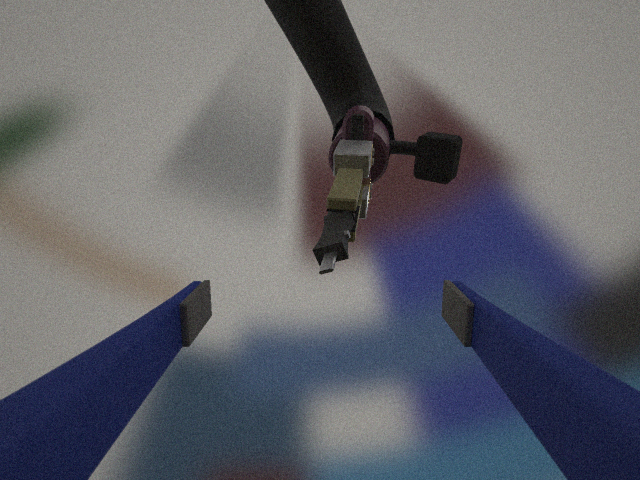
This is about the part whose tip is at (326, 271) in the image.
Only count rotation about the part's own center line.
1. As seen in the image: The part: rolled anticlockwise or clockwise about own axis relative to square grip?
Anticlockwise
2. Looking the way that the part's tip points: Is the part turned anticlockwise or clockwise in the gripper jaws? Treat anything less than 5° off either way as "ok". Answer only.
Clockwise
